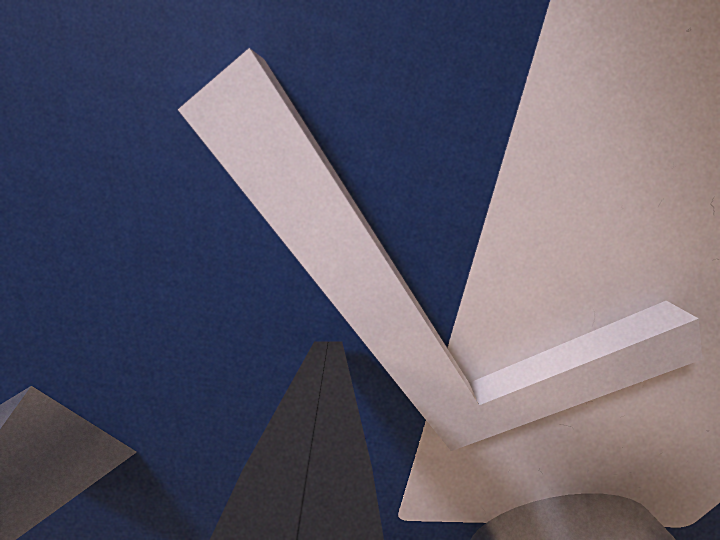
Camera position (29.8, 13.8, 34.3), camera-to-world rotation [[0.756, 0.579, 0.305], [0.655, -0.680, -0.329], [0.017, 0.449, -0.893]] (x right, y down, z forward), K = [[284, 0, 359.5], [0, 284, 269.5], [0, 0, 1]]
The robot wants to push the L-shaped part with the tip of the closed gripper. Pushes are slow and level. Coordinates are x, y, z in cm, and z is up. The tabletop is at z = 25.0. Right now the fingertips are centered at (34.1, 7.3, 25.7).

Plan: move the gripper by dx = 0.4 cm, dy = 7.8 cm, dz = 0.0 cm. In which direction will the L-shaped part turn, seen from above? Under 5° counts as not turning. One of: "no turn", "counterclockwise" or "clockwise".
clockwise

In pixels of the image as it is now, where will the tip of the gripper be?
(496, 202)

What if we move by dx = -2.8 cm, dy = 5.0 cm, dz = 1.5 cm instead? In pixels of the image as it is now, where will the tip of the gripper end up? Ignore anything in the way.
(359, 220)

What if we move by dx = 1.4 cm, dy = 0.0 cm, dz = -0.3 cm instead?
(356, 360)

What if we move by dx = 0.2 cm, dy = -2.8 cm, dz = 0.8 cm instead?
(288, 406)

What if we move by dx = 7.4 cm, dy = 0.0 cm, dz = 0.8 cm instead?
(457, 441)
